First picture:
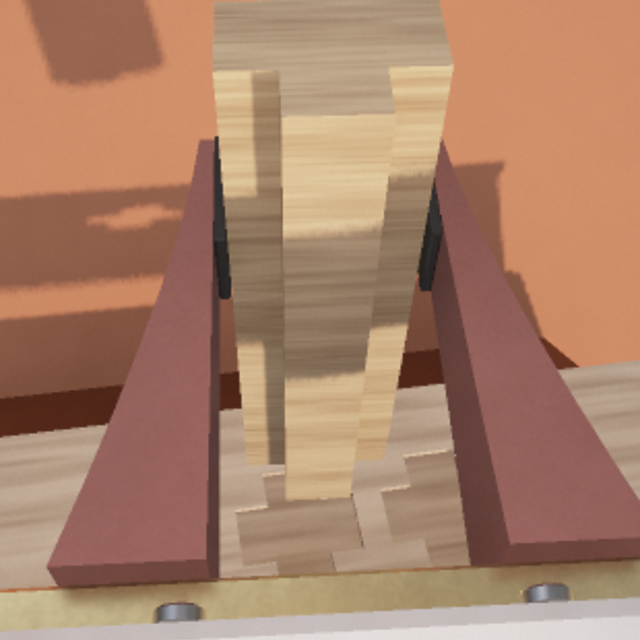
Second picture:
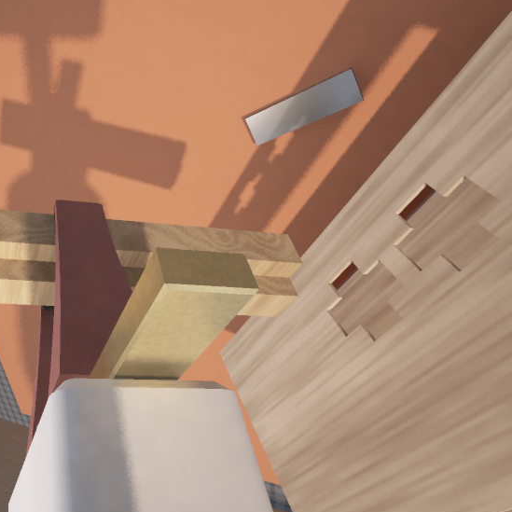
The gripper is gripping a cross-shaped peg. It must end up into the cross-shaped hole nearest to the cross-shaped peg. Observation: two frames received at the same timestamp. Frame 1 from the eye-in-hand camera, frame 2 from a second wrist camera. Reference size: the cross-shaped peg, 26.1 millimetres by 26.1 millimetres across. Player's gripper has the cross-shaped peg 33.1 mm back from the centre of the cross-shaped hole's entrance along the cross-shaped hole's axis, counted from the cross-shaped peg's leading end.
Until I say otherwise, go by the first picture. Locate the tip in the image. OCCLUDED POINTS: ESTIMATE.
(314, 433)
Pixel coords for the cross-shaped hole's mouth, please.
(299, 528)
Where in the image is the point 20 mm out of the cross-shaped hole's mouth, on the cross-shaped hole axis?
(310, 495)
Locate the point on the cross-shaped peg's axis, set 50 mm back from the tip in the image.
(320, 288)
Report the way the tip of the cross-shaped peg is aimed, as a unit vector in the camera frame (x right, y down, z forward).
[-0.01, 0.63, 0.77]
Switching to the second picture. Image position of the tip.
(272, 273)
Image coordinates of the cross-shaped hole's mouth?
(361, 299)
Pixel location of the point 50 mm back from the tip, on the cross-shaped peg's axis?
(128, 264)
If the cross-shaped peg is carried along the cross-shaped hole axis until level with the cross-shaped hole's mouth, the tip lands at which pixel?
(349, 282)
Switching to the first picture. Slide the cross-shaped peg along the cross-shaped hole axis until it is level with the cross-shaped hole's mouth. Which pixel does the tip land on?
(295, 494)
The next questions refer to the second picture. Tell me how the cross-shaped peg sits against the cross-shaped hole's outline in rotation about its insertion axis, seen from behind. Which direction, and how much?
Clockwise, 7.6 degrees
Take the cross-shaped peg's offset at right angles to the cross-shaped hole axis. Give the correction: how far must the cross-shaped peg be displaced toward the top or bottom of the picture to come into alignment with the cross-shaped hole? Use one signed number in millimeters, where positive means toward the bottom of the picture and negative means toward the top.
+5.5 mm
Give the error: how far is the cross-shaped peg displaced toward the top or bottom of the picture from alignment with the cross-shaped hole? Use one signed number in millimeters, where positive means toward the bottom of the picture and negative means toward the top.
-5.5 mm
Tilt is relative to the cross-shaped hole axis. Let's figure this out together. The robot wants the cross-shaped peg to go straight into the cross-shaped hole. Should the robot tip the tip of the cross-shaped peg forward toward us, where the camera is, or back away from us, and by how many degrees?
Back away from us, 6.1 degrees.
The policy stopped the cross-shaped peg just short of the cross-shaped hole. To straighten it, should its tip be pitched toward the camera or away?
Its tip should be pitched away from the camera.
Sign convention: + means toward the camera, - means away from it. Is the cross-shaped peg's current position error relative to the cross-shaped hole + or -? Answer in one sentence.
The error is -.
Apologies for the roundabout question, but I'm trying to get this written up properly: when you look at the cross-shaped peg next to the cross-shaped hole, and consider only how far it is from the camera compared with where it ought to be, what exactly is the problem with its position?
It's too far from the camera
